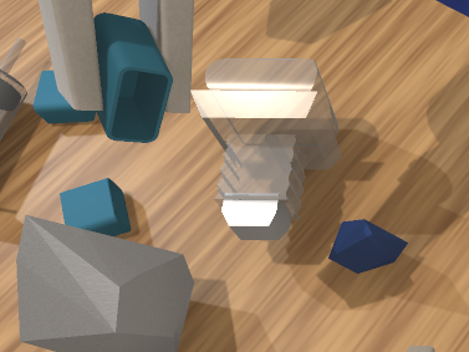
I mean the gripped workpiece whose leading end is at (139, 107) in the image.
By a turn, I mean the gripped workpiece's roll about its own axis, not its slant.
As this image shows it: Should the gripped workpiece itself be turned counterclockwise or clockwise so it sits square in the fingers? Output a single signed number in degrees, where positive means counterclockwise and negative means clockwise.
7
